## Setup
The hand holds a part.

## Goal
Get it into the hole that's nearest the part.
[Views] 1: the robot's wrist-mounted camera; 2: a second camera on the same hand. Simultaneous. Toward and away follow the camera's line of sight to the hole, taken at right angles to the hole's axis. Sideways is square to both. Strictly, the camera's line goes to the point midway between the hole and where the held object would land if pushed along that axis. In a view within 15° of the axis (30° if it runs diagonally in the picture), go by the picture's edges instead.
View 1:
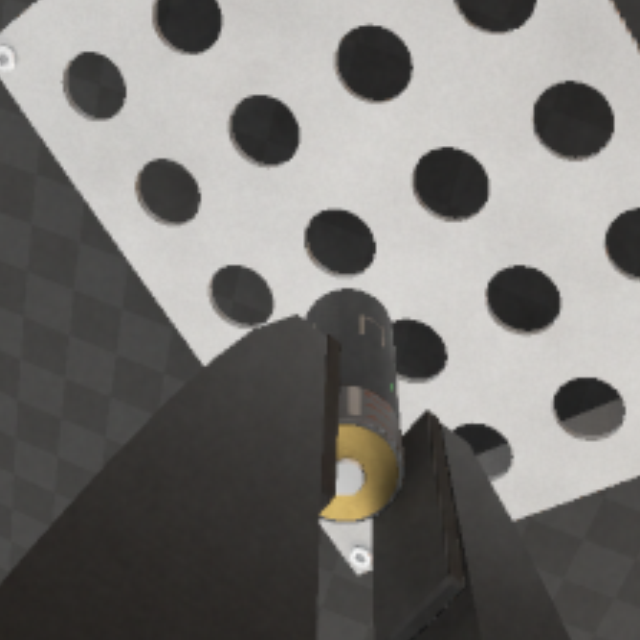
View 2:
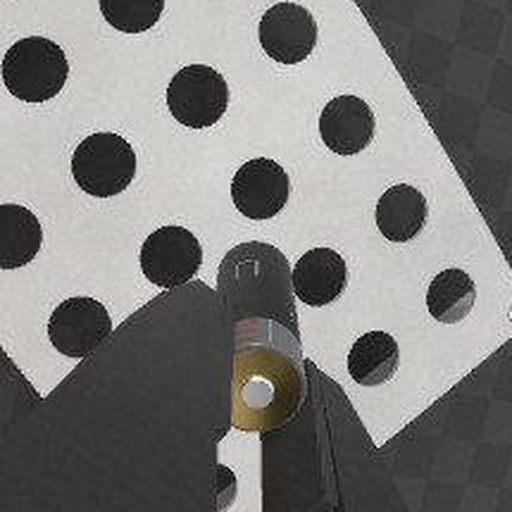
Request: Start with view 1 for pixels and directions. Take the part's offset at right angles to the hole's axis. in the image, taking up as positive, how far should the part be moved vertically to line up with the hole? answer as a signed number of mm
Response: +4.2 mm
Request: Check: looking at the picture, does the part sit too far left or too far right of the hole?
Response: Too far left
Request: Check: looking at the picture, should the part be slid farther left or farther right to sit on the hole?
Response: Farther right
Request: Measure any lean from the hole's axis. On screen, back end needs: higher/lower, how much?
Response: Lower, 9°
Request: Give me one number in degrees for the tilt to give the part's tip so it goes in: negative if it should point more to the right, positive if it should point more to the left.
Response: -17°
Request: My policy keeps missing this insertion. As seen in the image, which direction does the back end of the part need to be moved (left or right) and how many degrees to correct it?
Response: Left, 17 degrees
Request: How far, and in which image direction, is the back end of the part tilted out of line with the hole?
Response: 17° to the right
